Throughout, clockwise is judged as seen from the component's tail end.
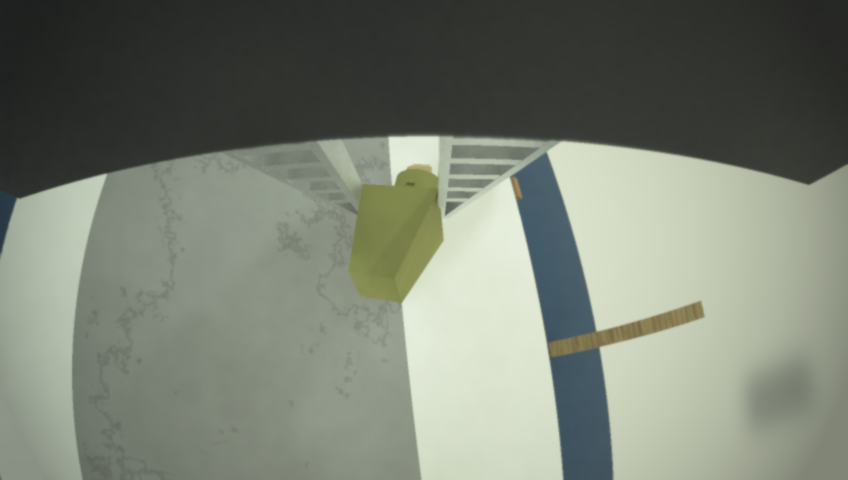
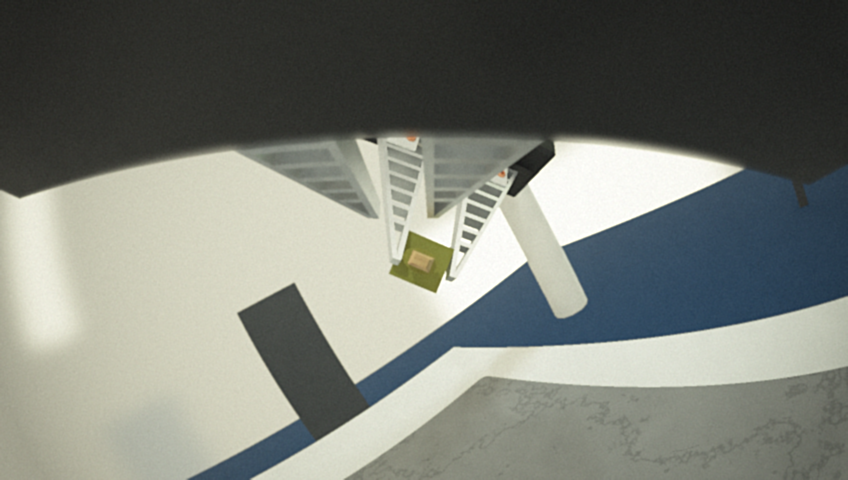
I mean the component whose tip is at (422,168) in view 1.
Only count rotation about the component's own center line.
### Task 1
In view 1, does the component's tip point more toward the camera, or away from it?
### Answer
Away
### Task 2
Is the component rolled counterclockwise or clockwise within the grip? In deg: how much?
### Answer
Counterclockwise, 5°
